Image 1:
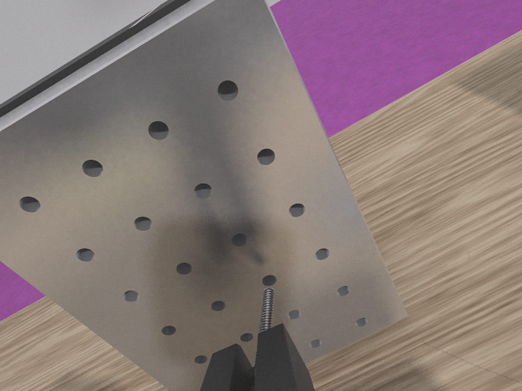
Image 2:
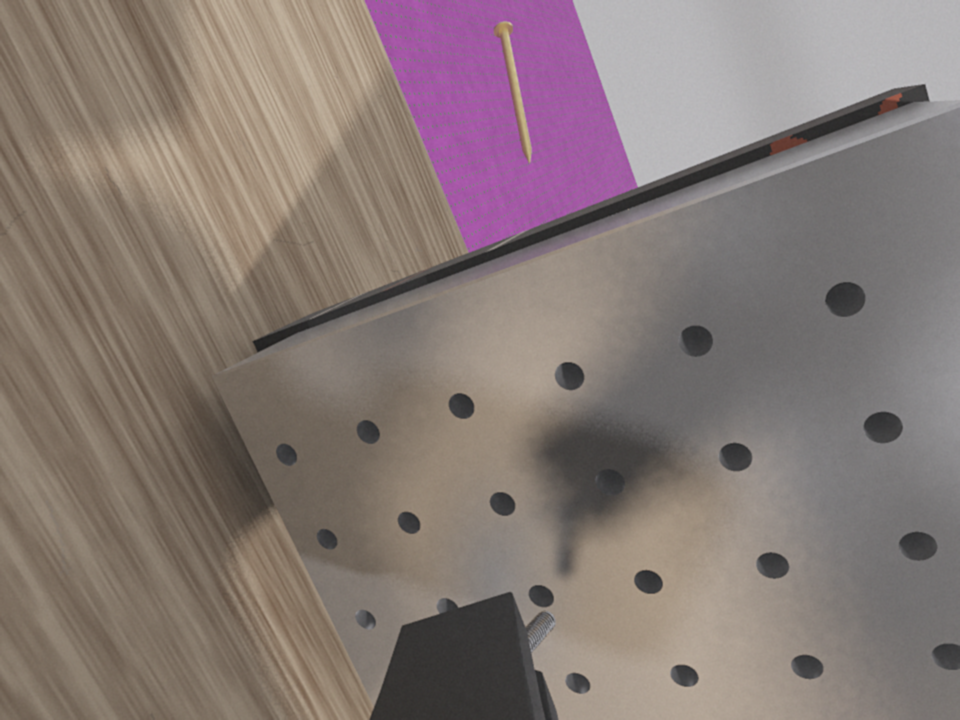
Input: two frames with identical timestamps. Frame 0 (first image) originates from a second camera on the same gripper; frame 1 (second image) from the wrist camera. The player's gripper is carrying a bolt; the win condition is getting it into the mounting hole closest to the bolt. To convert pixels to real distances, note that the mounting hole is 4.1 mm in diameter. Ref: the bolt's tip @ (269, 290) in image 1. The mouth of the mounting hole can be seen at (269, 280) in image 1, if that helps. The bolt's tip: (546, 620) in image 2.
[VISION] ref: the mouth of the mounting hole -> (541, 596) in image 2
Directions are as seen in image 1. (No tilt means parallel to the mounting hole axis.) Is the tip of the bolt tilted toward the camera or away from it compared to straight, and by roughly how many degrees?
Toward the camera, 5°

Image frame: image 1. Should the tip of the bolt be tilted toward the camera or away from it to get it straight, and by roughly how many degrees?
Away from the camera, 5°

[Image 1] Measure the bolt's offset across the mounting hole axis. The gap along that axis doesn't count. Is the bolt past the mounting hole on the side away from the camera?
No

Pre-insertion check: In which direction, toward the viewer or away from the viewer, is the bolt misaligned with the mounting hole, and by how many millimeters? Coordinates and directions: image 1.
Toward the viewer, 2 mm

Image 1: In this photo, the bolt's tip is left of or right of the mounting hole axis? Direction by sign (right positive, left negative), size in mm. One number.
-1

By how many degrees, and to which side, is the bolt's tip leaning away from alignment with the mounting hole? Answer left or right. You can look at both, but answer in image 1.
17 degrees, right

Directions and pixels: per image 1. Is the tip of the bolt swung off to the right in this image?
Yes.
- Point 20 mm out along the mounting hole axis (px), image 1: (284, 341)
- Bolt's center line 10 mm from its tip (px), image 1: (265, 325)
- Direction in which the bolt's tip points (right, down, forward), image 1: [0.11, -0.63, 0.77]
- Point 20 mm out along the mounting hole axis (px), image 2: (501, 692)
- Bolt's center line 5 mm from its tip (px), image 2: (534, 633)
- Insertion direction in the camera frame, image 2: [0.34, -0.32, 0.88]
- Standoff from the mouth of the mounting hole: 6 mm
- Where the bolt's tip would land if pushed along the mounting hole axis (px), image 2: (556, 595)
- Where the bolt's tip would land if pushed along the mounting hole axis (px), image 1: (265, 274)

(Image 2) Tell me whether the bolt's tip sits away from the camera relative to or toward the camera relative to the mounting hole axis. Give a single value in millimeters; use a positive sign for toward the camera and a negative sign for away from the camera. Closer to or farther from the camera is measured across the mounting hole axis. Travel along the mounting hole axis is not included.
1

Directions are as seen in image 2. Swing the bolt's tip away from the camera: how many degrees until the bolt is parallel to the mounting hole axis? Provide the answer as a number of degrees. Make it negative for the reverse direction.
-14

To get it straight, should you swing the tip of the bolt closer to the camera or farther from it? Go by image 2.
closer
